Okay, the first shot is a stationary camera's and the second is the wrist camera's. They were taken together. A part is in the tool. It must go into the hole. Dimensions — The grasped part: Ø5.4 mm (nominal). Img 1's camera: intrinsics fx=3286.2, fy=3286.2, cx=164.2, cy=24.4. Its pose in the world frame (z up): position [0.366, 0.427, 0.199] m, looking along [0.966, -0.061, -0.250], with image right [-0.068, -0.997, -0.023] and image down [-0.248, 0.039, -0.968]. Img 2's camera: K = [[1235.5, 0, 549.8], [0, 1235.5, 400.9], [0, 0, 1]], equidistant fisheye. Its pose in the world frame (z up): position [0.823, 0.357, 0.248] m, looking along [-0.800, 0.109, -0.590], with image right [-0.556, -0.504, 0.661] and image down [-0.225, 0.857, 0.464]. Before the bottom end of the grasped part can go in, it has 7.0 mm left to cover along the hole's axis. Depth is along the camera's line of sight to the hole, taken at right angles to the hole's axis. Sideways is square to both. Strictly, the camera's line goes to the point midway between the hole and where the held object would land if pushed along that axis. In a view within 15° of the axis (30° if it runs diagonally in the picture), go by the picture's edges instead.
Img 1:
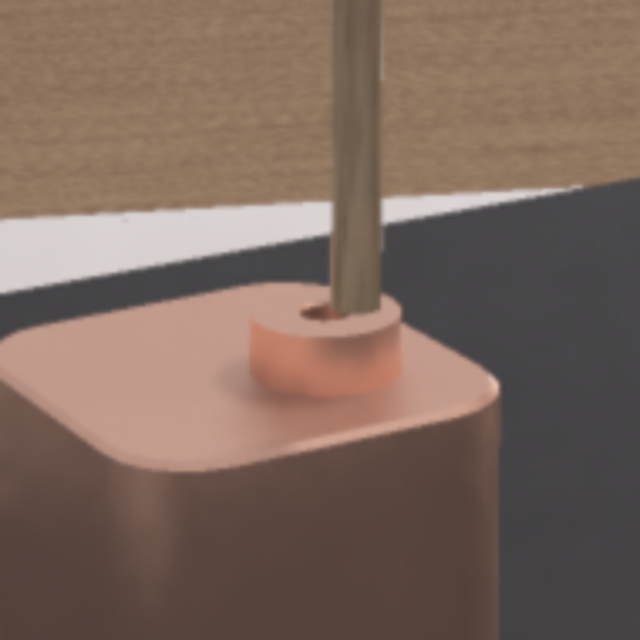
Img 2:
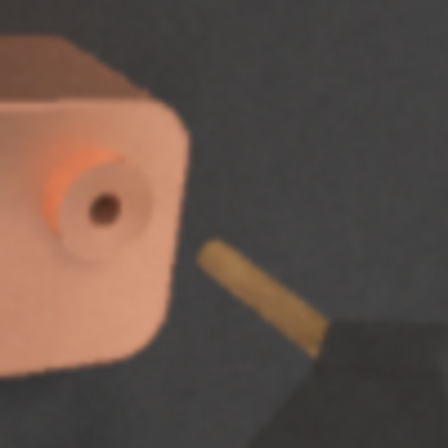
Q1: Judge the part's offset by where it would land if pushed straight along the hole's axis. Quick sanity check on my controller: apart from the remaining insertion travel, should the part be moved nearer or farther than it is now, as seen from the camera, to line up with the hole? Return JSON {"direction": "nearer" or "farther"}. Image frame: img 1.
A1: {"direction": "farther"}
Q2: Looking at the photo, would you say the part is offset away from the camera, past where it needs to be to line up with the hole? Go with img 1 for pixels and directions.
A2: No
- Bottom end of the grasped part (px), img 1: (355, 306)
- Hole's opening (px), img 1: (325, 311)
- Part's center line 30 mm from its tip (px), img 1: (357, 35)
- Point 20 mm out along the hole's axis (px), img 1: (323, 142)
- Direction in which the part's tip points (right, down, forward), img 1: [0.01, 0.97, 0.23]
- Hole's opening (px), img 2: (106, 211)
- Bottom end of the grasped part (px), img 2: (213, 255)
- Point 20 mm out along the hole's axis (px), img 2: (158, 257)
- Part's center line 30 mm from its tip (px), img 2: (306, 327)
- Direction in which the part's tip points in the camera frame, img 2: [-0.66, -0.44, 0.61]
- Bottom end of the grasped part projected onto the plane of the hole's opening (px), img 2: (194, 240)
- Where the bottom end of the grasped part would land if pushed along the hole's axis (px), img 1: (356, 368)
